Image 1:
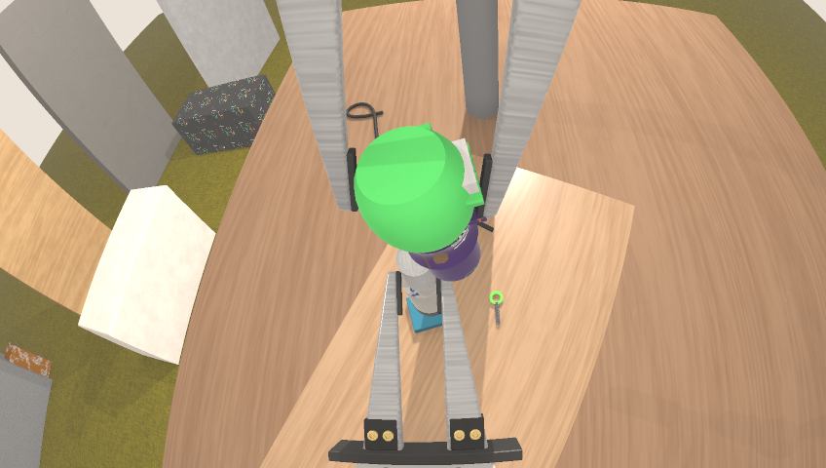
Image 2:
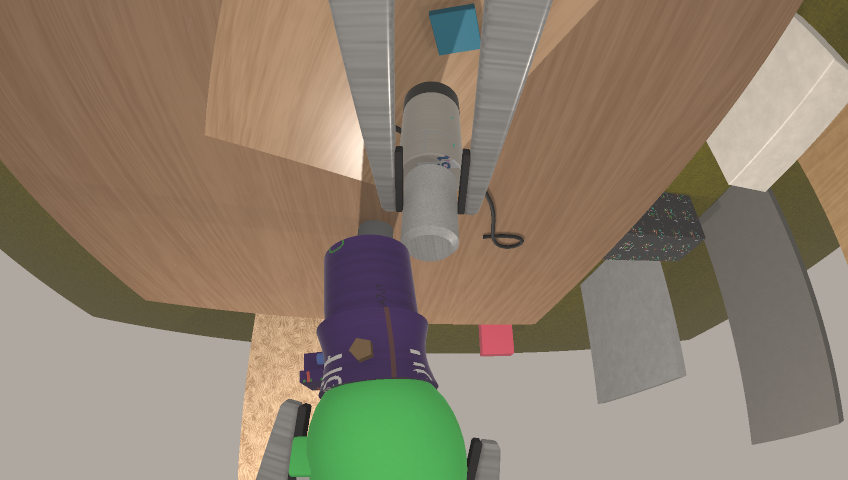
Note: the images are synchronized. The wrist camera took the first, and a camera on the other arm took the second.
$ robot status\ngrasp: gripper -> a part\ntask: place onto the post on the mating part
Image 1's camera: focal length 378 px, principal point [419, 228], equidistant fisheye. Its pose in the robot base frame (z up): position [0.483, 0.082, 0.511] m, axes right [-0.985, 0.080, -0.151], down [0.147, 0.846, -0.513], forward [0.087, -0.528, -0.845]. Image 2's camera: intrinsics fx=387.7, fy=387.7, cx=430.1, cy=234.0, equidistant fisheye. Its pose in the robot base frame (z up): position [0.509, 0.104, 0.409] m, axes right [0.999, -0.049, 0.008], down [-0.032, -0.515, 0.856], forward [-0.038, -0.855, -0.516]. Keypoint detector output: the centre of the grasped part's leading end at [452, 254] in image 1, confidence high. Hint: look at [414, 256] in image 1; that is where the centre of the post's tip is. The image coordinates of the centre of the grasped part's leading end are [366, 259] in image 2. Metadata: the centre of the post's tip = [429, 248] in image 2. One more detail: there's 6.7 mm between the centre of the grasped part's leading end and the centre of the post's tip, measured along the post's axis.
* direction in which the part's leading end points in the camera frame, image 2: [-0.15, -0.80, 0.58]
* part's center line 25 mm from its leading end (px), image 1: [440, 232]
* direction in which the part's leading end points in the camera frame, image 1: [0.29, 0.42, 0.86]
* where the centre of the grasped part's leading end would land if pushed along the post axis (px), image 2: [369, 241]
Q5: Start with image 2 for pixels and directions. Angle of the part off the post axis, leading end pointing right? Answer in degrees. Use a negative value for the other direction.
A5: -9
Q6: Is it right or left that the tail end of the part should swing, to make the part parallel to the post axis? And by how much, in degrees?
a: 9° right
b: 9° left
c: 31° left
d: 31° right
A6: b
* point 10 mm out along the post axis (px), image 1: [410, 248]
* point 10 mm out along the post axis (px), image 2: [429, 275]
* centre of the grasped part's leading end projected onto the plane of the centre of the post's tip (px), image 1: [453, 259]
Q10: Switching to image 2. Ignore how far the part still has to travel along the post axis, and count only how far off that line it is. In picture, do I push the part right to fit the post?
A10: Yes
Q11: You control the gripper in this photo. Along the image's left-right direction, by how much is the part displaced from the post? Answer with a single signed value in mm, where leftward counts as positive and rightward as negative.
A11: +19.3 mm
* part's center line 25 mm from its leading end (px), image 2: [373, 336]
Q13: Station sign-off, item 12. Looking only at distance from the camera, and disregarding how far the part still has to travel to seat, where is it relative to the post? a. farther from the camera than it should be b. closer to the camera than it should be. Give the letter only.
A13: b
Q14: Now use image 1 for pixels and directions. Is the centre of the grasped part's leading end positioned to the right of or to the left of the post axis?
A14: right
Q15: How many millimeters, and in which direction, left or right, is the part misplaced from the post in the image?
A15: 18.0 mm, right
